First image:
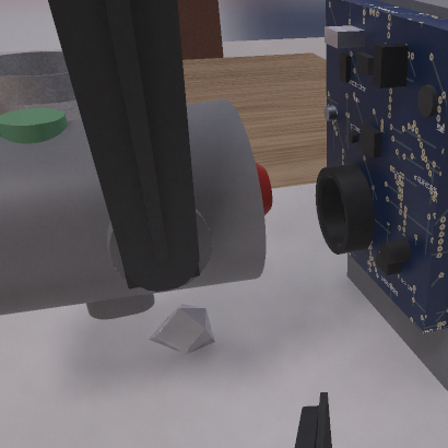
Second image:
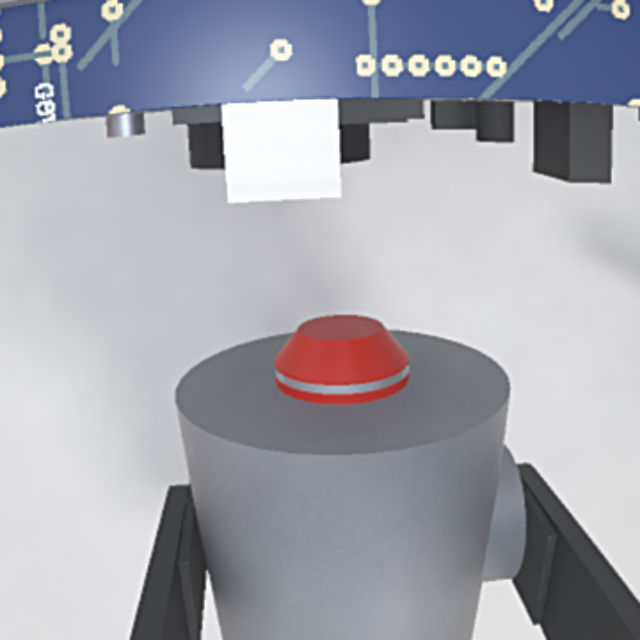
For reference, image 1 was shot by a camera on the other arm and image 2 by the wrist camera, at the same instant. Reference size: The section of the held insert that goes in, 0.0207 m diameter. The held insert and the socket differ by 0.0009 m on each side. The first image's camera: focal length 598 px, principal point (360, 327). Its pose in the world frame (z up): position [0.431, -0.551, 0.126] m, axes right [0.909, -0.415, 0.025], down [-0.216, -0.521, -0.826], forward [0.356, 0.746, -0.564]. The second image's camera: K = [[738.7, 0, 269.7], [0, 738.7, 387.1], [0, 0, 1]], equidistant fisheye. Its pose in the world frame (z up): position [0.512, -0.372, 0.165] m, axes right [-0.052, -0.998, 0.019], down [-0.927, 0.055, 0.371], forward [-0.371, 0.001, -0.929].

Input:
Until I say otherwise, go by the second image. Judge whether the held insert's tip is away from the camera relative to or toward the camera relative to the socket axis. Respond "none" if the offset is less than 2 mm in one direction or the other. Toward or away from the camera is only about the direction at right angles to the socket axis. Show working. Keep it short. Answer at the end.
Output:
The second image: tip at (340, 326), socket at (280, 160)
The first image: tip at (265, 188), socket at (330, 211)
Let g be the gap along the axis, d the offset away from the second image's camera, and s the offset to the right in the second image
s ≈ 8.4 mm
In the second image it looks 25.2 mm out along the axis: 1.0 g - 0.07 d = 25.2
In the first image it looks -9.8 mm across the axis (down is positive): 0.93 d + 0.36 s = -9.8
Solving: g = 24.2 mm, d = -13.8 mm
Answer: toward

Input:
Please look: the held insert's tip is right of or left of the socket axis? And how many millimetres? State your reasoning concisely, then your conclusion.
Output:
Tip at (340, 326), socket at (280, 160)
Gap along the axis ≈ 24.3 mm
Pushed straight in, it lands at (335, 165)
Its miss has a component of 55.3 px right
Scale that way ≈ 6.57 px/mm
Offset = 55.3 / 6.57 = 8.4 mm
Answer: 8.4 mm right

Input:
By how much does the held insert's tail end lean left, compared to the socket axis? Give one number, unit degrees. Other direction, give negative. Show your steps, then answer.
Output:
Tip at (340, 326)
50 mm back along its center line: (347, 592)
If it were straight, that would be at (343, 593)
The difference has a component of 3.7 px right
At about 5.52 px/mm, that's 3.7 / 5.52 = 0.7 mm
Its tail end leans asin(0.7 / 50) = 1° that way, so its tip points left
Answer: -1
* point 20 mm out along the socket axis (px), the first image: (274, 220)
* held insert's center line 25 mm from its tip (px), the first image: (181, 200)
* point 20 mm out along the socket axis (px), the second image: (286, 279)
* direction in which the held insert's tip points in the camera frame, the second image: [-0.07, -0.93, -0.37]
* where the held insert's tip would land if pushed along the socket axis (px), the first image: (339, 178)
